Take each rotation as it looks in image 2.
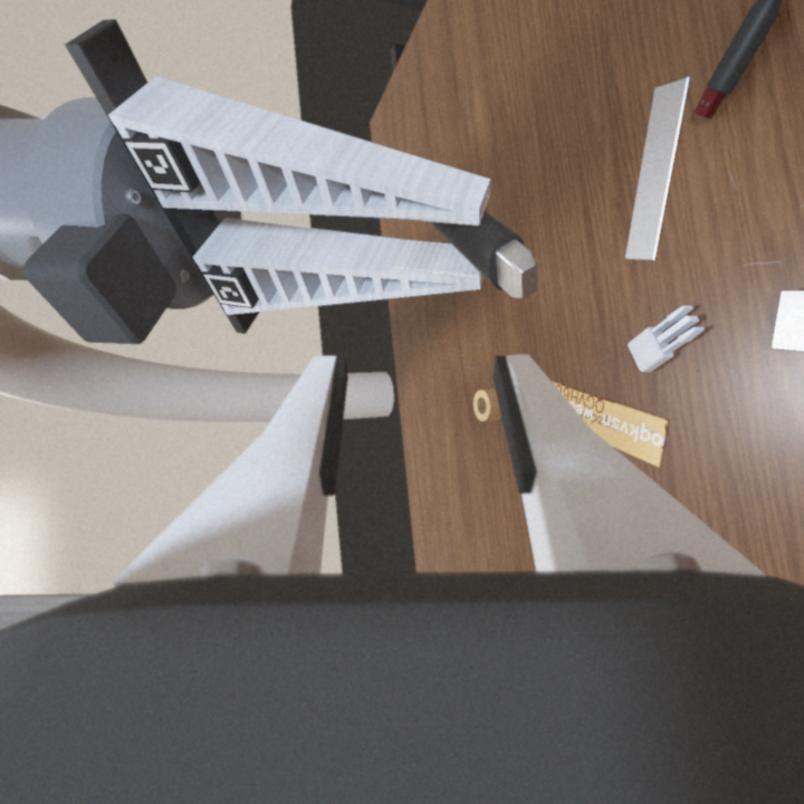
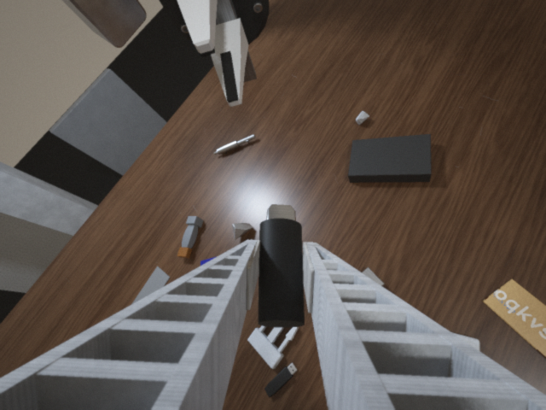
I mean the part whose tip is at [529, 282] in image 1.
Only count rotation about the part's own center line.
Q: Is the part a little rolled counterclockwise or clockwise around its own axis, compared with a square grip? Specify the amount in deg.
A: Clockwise, 5°

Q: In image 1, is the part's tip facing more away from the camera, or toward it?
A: Toward
